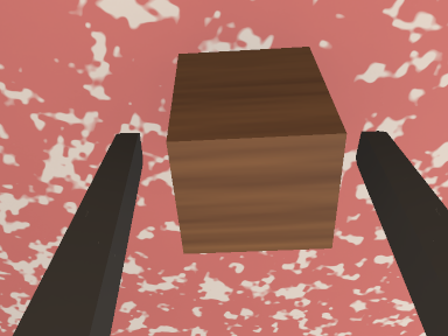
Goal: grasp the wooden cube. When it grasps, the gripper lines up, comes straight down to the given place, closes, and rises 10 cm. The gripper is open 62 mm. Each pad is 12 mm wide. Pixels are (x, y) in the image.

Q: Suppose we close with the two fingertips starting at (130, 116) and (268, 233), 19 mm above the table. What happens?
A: A finger catches its edge, and pushes it aside.
